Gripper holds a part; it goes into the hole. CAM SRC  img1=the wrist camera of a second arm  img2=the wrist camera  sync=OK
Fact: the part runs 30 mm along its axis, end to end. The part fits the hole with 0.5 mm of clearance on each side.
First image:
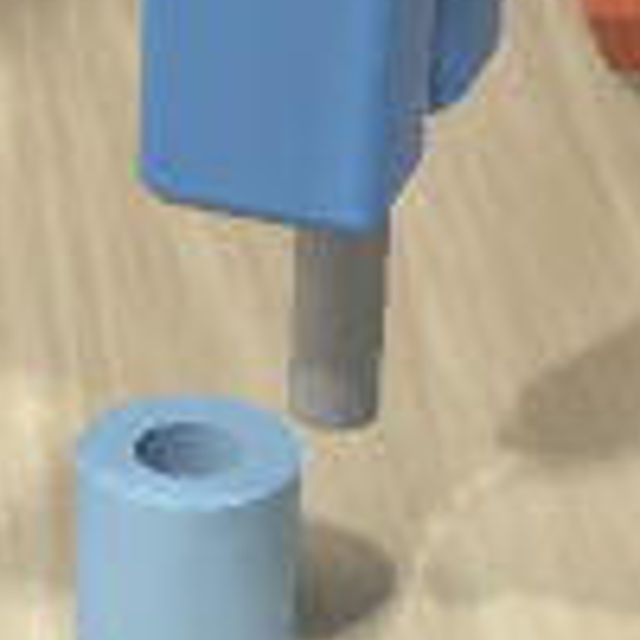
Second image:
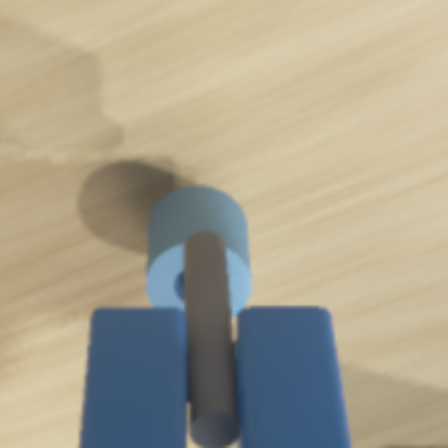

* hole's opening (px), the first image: (187, 449)
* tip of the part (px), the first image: (333, 408)
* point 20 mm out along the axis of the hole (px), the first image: (196, 109)
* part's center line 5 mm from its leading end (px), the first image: (337, 324)
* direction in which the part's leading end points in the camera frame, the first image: [0.02, 0.83, 0.55]
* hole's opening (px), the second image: (198, 286)
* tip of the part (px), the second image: (204, 249)
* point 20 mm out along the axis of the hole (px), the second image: (201, 399)
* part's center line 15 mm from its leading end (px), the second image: (209, 333)
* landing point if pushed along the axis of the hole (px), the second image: (204, 226)
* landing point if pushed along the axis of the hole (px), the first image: (329, 482)

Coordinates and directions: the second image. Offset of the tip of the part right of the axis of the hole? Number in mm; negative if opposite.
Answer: 0.7

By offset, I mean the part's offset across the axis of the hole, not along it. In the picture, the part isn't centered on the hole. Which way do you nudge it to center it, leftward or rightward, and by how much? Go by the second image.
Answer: Leftward, 0.7 mm

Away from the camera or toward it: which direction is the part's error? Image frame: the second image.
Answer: Toward the camera.

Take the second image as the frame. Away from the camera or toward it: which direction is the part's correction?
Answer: Away from the camera.

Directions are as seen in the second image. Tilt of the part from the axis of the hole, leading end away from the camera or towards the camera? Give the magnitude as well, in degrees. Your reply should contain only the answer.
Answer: 1 deg away

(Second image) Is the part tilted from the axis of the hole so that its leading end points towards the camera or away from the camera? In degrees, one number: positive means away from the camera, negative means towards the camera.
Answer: 1

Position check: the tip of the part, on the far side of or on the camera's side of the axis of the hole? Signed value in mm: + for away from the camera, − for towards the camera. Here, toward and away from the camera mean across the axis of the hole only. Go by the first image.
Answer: -2.9

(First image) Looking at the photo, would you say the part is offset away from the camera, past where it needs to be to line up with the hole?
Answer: No

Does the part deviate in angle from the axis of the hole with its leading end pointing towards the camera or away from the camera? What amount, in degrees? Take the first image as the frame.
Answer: 1 deg away
